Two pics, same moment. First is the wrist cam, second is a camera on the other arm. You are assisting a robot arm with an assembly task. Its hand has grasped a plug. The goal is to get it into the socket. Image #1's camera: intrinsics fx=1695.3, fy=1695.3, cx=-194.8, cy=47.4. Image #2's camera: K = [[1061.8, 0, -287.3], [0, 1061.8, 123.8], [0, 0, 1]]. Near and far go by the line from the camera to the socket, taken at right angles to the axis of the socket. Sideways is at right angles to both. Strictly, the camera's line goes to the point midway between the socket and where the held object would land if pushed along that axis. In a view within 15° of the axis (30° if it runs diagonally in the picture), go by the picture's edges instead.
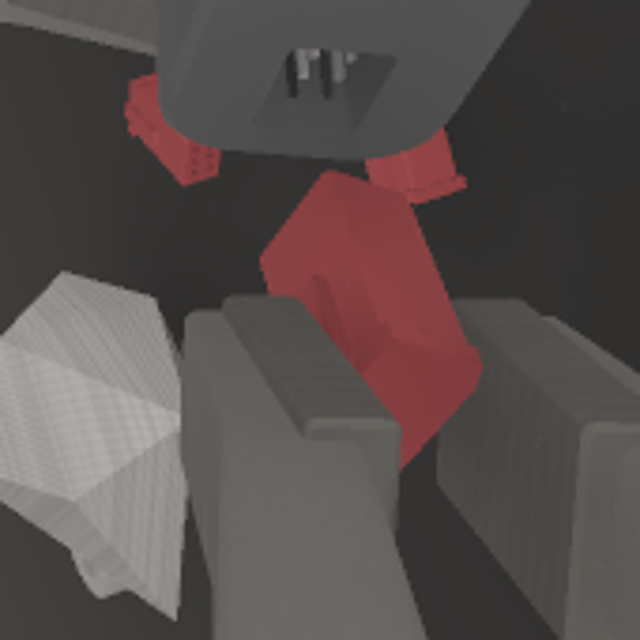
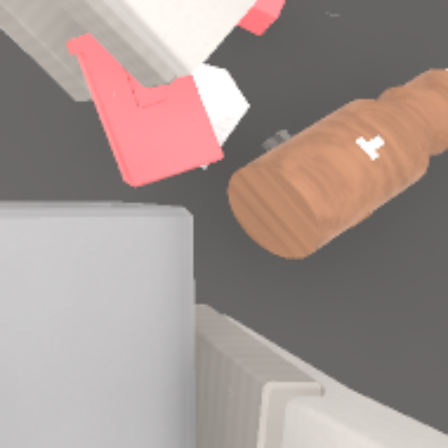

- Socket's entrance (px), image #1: (323, 92)
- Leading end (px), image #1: (331, 227)
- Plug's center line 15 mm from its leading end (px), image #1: (374, 350)
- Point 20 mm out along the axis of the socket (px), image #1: (349, 311)
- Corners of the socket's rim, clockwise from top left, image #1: (291, 47), (400, 56), (353, 135), (251, 126)
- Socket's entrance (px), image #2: (80, 204)
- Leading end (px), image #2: (173, 170)
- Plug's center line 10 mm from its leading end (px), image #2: (146, 101)
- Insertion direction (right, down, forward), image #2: [0.00, 1.00, -0.03]
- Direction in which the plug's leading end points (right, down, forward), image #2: [0.34, 0.94, -0.05]
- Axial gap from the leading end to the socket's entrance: 4 mm
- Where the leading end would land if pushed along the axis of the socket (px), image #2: (173, 203)
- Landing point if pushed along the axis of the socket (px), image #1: (326, 185)

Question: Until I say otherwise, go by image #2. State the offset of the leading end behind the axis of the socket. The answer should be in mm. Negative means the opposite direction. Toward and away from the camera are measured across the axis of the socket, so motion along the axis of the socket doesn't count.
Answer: +11

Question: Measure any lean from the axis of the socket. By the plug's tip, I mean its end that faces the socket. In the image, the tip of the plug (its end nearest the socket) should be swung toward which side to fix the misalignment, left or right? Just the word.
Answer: left

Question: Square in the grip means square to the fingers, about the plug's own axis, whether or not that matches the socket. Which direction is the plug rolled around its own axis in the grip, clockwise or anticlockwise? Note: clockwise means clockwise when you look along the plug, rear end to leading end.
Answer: Clockwise

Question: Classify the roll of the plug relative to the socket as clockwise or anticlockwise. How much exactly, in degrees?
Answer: 18 deg clockwise
